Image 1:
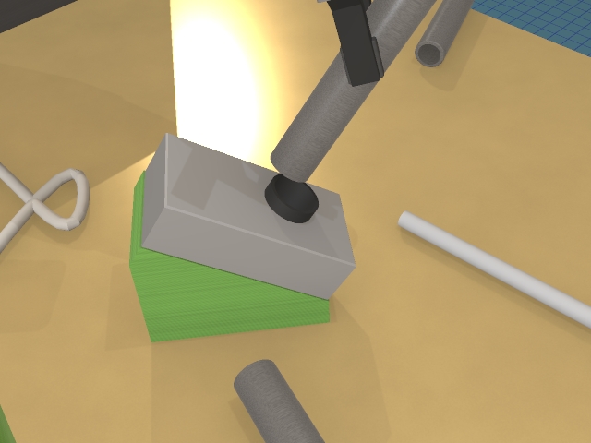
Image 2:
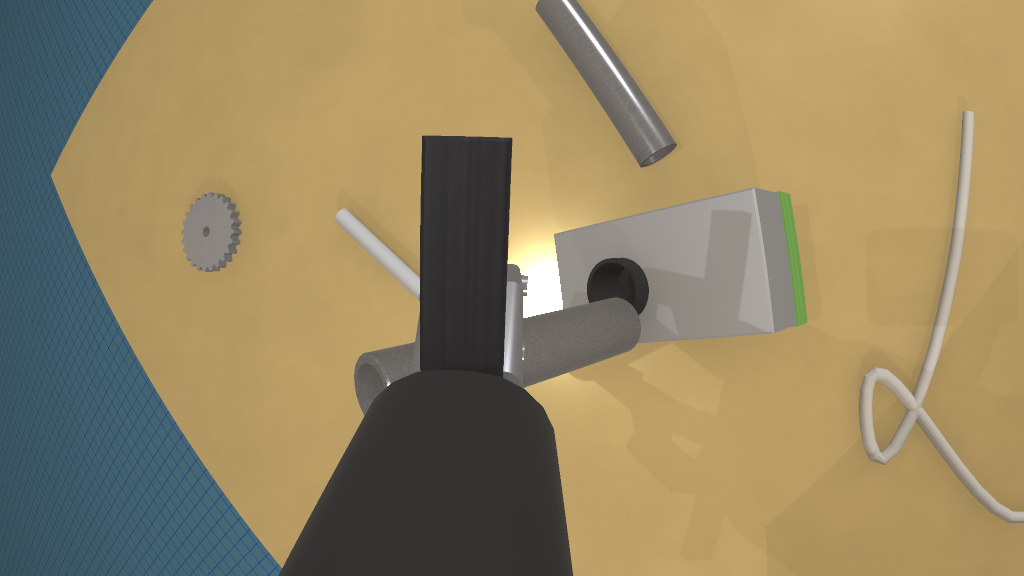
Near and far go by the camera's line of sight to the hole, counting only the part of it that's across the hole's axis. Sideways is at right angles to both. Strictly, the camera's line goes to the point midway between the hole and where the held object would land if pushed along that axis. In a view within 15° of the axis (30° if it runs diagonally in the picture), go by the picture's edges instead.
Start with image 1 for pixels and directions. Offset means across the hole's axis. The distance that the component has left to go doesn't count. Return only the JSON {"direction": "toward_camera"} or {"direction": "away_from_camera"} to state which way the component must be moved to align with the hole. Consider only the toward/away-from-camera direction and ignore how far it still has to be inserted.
{"direction": "toward_camera"}
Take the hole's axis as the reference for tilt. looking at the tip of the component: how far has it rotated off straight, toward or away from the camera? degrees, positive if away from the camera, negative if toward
-4°
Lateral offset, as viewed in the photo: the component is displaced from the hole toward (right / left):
Left
